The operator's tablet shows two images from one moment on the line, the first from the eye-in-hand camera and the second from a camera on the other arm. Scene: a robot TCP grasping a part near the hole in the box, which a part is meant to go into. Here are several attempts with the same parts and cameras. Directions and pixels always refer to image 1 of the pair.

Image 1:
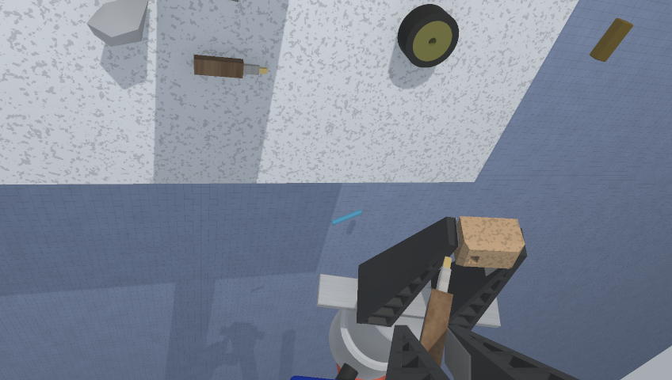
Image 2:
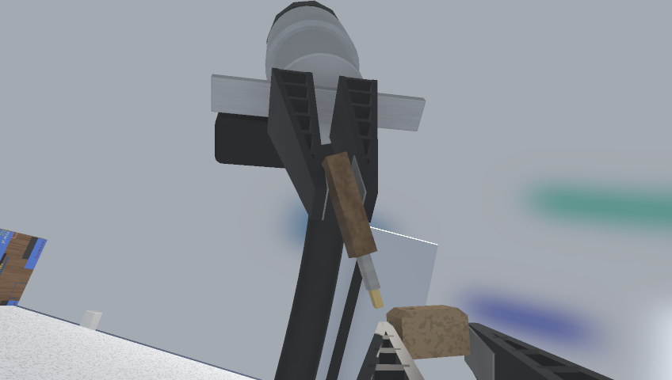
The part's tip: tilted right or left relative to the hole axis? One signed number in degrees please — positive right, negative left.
15
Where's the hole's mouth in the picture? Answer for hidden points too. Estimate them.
[473, 259]
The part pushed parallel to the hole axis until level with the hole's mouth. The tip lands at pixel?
[447, 257]
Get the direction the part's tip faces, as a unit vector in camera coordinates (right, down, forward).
[0.33, -0.70, 0.64]

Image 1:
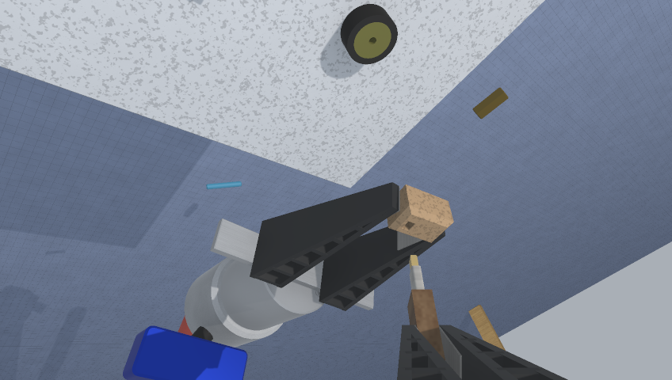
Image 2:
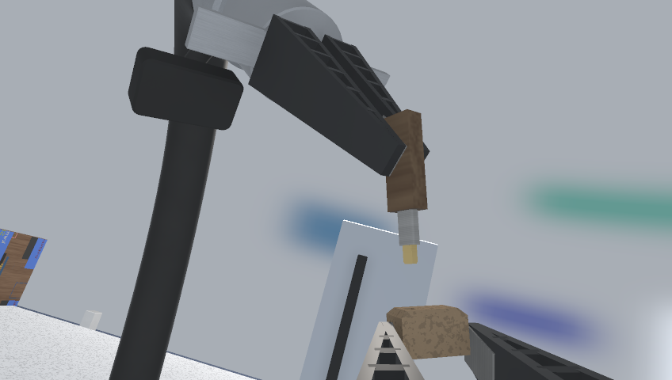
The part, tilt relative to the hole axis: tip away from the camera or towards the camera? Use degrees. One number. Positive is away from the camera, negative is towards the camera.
0
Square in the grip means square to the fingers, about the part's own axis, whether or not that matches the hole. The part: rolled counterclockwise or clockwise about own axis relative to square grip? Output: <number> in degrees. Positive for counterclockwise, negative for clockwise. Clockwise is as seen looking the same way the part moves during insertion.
0
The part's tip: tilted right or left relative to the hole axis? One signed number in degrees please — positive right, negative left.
0
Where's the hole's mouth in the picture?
[408, 226]
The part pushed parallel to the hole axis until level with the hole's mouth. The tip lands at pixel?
[408, 228]
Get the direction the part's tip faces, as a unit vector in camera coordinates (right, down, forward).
[0.00, -0.70, 0.71]
